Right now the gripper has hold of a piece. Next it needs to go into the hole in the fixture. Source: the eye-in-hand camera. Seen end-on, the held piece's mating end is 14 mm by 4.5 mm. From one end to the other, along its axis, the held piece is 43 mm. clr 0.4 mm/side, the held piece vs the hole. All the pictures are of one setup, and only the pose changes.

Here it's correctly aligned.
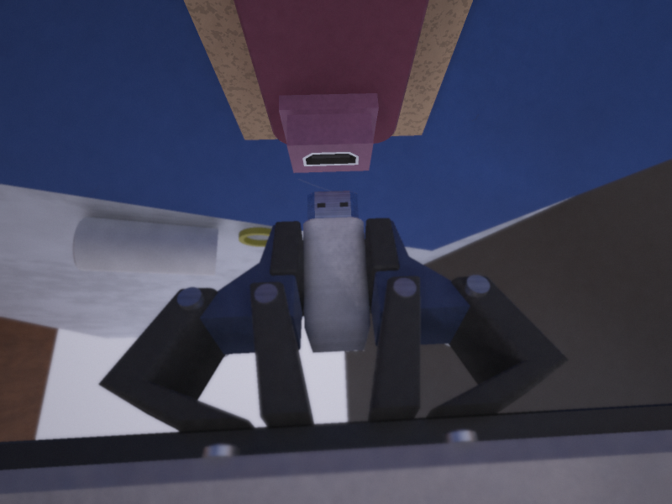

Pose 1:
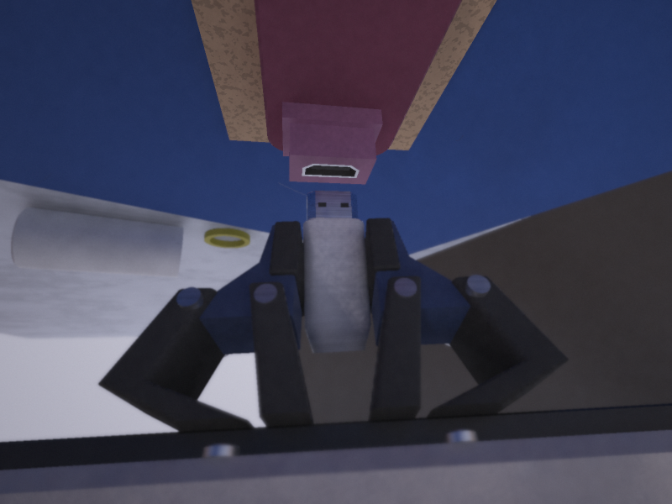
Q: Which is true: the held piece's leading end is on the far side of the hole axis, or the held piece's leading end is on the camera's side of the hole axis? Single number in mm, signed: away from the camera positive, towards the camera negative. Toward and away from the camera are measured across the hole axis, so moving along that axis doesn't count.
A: 0.0
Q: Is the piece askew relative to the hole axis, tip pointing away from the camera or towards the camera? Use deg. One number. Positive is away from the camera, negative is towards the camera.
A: -0.3
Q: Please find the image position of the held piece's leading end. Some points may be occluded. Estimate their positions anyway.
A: (331, 194)
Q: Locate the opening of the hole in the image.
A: (330, 170)
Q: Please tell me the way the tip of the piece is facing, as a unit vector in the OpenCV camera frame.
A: [-0.05, -0.96, 0.29]

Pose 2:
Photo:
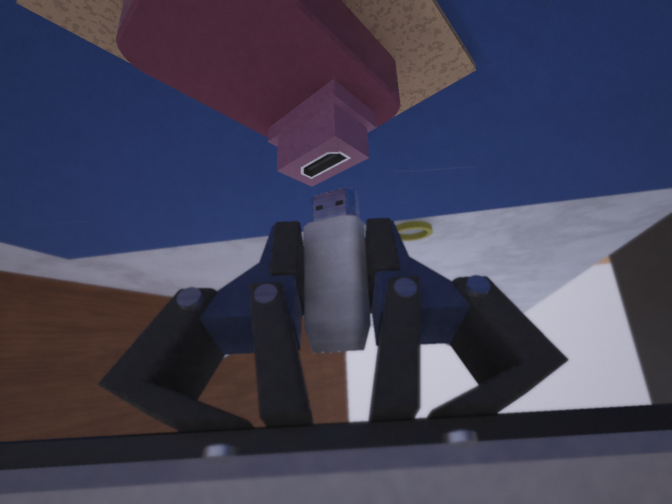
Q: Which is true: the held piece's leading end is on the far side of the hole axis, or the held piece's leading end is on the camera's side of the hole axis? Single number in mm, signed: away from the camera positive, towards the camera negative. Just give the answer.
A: +0.5
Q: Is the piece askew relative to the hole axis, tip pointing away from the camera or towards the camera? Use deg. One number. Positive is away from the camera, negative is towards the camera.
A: +0.5
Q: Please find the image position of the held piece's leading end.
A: (332, 194)
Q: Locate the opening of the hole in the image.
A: (322, 164)
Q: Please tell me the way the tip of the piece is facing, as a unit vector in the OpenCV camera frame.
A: [-0.05, -0.95, 0.30]

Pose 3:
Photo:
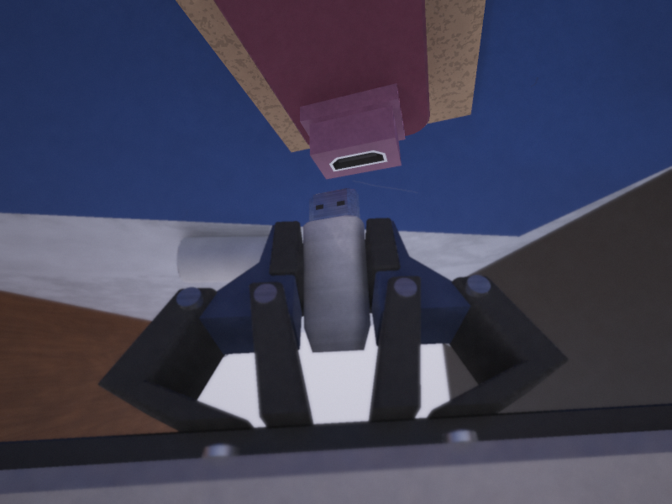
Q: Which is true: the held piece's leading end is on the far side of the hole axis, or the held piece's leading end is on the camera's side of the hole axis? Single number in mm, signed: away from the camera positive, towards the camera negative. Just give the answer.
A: +1.5
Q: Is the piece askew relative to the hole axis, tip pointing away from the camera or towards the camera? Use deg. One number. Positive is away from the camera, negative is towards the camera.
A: +0.1
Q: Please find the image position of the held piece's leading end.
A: (332, 194)
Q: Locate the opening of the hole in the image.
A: (357, 160)
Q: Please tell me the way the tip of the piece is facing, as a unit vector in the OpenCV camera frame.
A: [-0.05, -0.95, 0.30]

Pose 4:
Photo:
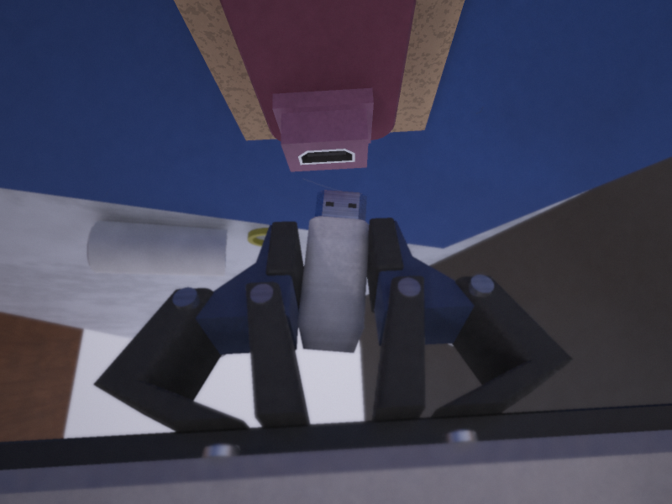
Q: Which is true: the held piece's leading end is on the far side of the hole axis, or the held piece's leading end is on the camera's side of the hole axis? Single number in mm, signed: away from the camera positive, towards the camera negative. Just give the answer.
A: +1.5
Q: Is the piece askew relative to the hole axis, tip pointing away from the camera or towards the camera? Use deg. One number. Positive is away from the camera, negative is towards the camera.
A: 0.0
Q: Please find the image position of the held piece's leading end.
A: (342, 194)
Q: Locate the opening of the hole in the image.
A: (326, 156)
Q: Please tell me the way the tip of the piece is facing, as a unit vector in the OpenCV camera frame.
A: [0.07, -0.95, 0.30]

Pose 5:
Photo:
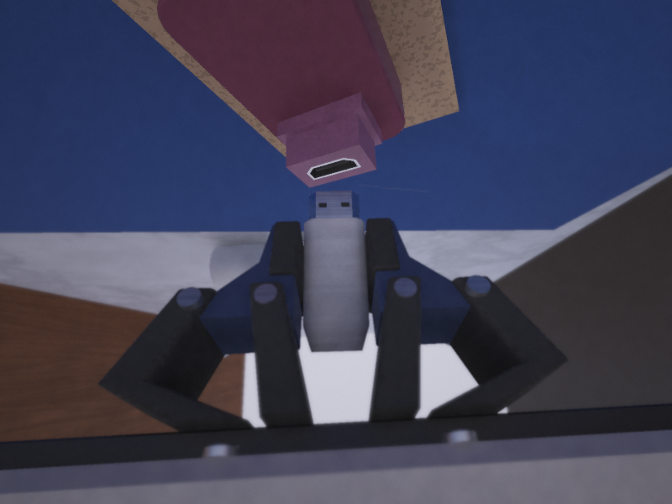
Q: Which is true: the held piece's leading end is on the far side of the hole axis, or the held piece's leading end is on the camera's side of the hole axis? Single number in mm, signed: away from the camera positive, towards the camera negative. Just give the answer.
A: -3.2
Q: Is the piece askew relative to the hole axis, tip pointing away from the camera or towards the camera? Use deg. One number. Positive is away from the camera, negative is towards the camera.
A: -0.4
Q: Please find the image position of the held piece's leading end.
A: (333, 194)
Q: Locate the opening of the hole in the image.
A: (331, 168)
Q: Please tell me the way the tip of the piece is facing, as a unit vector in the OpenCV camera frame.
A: [-0.03, -0.95, 0.30]

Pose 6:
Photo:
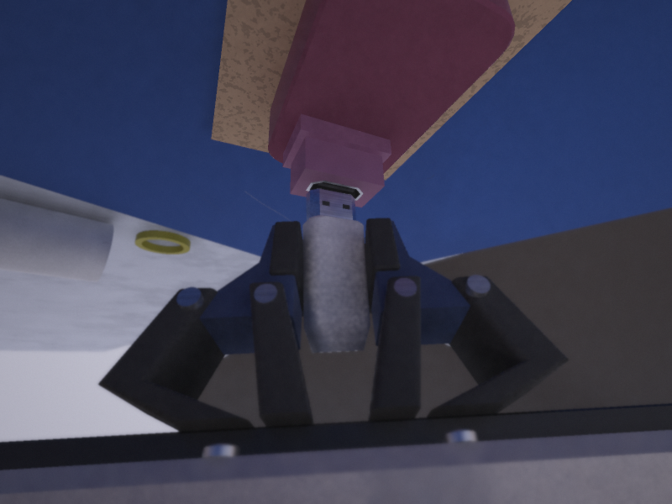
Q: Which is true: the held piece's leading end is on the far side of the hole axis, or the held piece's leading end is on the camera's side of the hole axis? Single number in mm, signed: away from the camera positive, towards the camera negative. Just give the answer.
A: -1.1
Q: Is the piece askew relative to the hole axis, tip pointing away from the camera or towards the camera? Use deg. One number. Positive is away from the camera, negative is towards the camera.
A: -2.6
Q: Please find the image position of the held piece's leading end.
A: (332, 194)
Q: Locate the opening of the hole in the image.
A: (336, 190)
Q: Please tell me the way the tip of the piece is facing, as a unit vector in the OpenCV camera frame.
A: [-0.05, -0.95, 0.30]

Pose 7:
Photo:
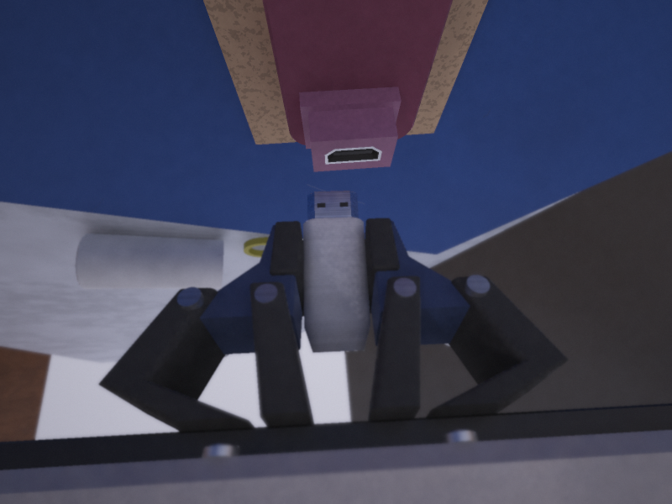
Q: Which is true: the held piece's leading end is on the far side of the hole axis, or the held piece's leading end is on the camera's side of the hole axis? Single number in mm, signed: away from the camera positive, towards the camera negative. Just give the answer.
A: +2.2
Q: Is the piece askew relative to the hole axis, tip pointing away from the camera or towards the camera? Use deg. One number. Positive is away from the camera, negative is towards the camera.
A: -1.9
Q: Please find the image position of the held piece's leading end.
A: (332, 194)
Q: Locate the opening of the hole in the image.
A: (353, 155)
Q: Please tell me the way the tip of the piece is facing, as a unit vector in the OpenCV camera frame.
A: [-0.05, -0.95, 0.30]
